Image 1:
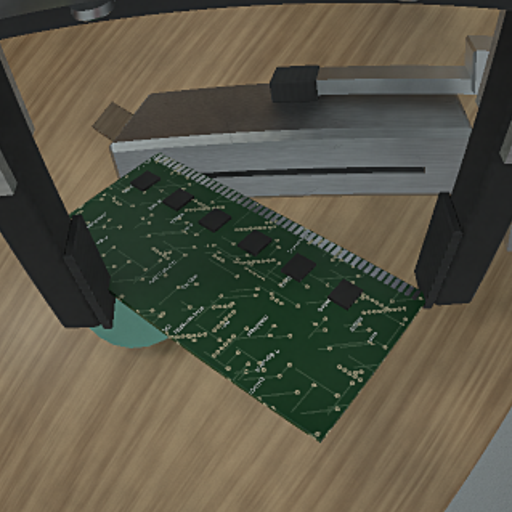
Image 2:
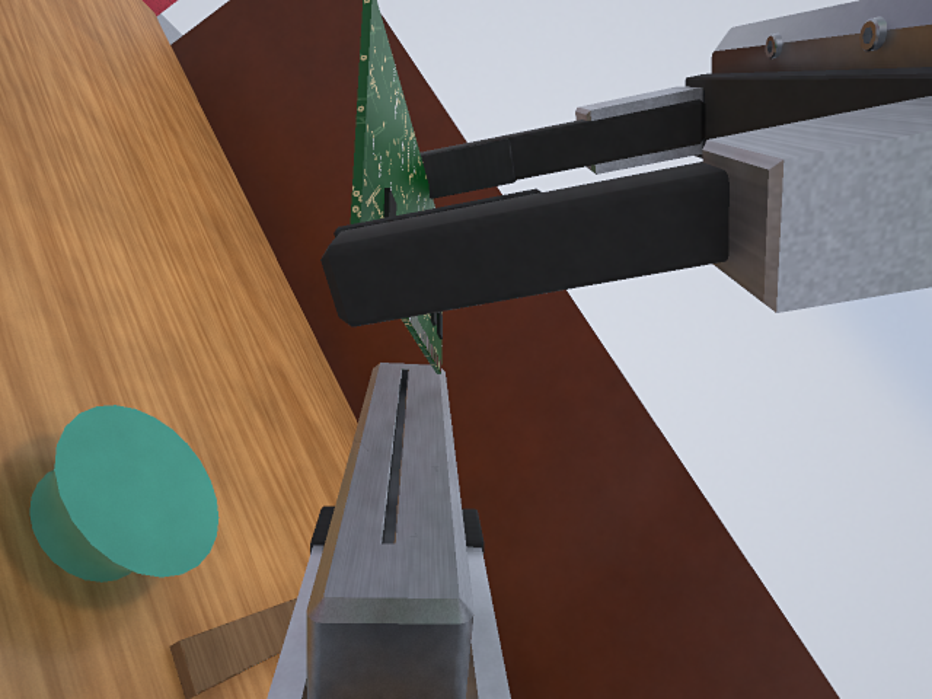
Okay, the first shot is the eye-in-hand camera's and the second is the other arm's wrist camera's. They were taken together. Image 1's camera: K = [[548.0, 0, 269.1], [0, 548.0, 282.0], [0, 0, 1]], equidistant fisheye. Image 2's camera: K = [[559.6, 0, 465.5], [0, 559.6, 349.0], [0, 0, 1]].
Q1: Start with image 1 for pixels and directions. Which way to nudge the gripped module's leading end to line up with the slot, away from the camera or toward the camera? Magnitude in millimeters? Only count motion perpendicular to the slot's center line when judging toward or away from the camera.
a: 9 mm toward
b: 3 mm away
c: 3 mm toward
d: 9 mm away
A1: b
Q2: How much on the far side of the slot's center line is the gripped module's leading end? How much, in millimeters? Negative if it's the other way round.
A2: -3
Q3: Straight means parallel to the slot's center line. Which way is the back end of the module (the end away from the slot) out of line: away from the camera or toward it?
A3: Away from the camera
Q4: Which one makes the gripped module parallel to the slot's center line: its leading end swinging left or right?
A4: Left
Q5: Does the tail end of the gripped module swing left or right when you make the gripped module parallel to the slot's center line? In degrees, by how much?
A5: 29 deg right
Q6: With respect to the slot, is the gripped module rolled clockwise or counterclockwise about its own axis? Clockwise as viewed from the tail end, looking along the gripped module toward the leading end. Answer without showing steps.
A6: Clockwise
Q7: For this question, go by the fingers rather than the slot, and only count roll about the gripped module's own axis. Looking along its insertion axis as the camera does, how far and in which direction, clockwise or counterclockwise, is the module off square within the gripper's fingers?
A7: It's 4° clockwise off square in the fingers.
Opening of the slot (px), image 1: (275, 172)
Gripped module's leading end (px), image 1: (278, 214)
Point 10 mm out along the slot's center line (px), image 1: (271, 189)
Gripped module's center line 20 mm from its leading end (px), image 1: (231, 255)
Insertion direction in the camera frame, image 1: [0.12, -0.67, 0.74]
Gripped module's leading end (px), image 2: (411, 330)
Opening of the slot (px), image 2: (399, 427)
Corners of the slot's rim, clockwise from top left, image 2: (401, 370), (408, 371), (394, 536), (382, 535)
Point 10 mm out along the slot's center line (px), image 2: (400, 390)
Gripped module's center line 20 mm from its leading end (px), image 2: (413, 251)
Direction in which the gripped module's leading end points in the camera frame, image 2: [0.00, 0.97, -0.26]
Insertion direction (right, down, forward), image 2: [-0.08, 0.96, 0.27]
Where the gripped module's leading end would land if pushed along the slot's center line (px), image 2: (406, 435)
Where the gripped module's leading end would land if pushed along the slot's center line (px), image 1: (287, 167)
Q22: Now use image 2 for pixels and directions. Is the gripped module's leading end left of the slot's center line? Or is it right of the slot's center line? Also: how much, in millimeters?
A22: 2 mm right
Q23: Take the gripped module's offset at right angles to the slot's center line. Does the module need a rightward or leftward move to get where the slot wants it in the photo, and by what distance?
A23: Leftward, 2 mm
